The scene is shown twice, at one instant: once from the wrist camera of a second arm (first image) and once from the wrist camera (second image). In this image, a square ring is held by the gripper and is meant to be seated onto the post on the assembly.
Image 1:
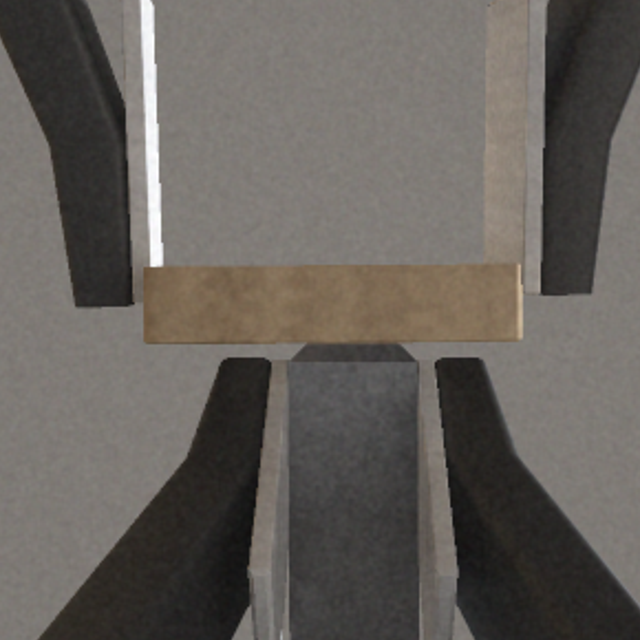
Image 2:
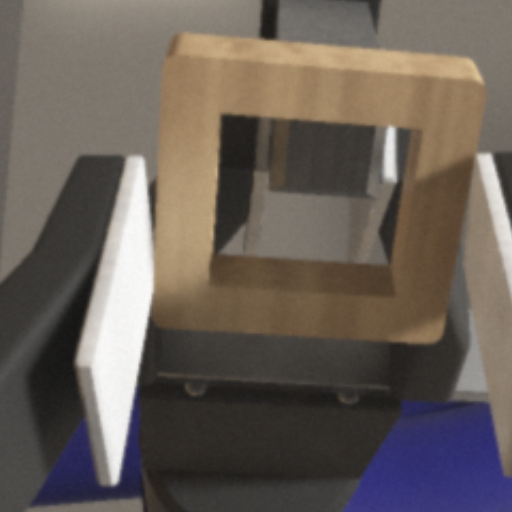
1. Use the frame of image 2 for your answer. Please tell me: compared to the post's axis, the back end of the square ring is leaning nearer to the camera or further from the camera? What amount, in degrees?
0 degrees

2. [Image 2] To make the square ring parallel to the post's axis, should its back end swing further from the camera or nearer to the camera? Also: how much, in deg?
0 degrees

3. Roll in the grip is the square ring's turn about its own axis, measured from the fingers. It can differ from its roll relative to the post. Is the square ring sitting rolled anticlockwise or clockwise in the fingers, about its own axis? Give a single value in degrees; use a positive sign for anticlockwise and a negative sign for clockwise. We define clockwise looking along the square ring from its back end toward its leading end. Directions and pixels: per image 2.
-6

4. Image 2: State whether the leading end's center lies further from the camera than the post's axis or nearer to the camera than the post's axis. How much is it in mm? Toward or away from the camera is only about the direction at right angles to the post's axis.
further, 3.8 mm

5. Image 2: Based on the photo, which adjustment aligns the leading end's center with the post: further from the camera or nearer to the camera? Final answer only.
nearer
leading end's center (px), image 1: x=334, y=338
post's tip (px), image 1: x=352, y=343
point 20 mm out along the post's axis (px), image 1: x=350, y=191
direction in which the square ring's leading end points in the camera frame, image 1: [0.01, 1.00, 0.00]
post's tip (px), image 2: x=329, y=152
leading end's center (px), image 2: x=310, y=180
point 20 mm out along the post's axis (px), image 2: x=336, y=224
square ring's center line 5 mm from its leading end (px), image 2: x=311, y=197
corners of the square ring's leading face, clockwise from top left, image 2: x=169, y=30, x=478, y=57, x=433, y=310, x=157, y=293
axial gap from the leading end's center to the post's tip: 0.8 mm
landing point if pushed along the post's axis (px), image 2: x=310, y=177
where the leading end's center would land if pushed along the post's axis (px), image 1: x=334, y=344
